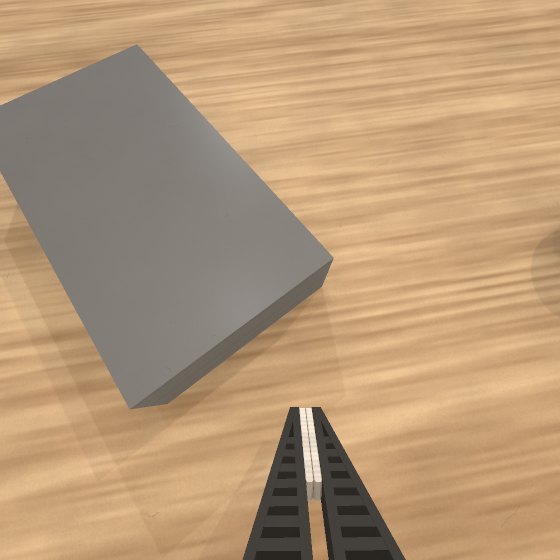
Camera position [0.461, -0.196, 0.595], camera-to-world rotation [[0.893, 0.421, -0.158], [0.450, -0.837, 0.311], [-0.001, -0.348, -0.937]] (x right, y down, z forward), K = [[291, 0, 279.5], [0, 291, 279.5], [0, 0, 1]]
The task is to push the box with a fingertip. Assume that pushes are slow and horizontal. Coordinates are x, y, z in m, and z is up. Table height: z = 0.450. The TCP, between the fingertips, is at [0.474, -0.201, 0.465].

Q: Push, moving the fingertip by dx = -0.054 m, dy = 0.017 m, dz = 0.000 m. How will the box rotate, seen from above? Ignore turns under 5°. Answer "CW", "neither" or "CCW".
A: neither

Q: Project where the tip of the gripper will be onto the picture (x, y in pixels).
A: [212, 320]

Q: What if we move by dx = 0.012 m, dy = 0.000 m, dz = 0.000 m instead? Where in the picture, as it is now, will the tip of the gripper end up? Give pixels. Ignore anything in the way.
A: [331, 430]
